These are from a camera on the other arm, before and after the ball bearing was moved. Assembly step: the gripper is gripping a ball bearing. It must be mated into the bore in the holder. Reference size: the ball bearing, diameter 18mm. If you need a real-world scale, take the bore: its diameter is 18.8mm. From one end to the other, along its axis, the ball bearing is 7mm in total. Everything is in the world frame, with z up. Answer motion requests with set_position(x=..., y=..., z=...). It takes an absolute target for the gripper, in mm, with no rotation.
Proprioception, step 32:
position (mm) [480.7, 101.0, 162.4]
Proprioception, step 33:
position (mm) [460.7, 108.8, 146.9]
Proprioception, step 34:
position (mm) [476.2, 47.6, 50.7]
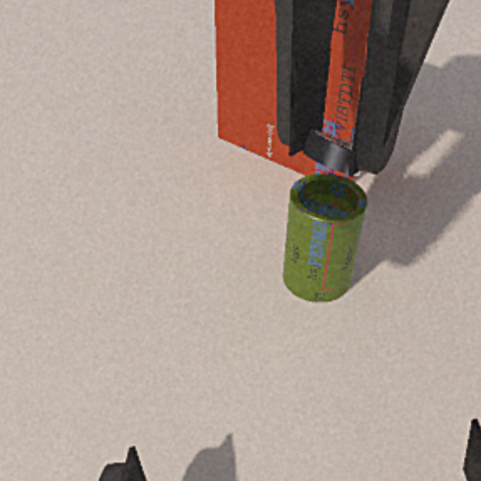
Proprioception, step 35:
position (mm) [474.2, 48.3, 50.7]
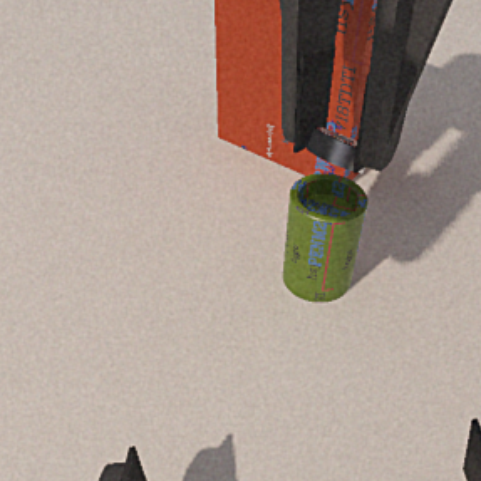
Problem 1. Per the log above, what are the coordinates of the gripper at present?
[474.2, 48.3, 50.7]
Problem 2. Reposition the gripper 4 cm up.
set_position(x=474.2, y=48.3, z=90.7)
